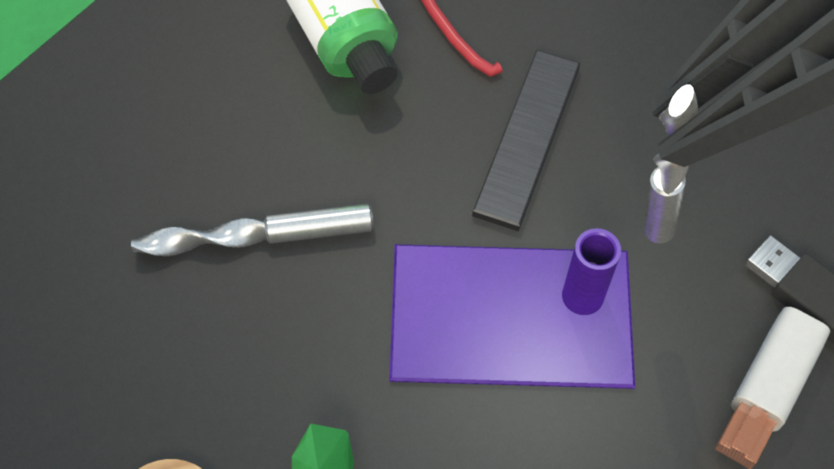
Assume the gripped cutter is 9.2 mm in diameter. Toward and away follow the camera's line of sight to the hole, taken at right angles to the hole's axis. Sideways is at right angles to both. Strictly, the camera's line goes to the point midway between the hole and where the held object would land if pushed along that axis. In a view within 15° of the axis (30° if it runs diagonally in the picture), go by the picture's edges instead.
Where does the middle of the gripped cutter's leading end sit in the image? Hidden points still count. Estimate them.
[659, 229]
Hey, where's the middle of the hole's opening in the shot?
[598, 248]
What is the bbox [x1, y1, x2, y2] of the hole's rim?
[581, 233, 614, 264]
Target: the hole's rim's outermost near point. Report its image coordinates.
[592, 262]
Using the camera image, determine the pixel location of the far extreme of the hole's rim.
[603, 235]
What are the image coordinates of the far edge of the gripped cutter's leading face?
[663, 219]
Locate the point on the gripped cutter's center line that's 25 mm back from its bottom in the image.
[665, 193]
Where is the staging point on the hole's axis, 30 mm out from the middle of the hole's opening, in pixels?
[614, 199]
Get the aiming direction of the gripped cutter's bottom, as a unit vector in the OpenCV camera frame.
[0.12, 0.39, 0.91]
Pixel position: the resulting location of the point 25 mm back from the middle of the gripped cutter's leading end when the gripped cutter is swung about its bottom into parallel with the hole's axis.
[676, 188]
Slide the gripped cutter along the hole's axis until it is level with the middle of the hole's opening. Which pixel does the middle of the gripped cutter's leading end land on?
[656, 236]
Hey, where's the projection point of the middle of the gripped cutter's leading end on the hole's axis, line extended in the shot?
[600, 242]
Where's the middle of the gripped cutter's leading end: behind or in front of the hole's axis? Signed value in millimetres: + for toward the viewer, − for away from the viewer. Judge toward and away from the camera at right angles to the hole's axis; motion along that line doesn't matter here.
-10.4
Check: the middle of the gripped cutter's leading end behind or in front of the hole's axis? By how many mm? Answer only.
behind, 10.4 mm
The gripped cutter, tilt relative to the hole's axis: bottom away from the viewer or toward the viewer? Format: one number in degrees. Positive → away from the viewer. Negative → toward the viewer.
6.3
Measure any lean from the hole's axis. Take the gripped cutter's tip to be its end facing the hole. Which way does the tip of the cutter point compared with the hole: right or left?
Right
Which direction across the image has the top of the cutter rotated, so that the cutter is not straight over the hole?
Left
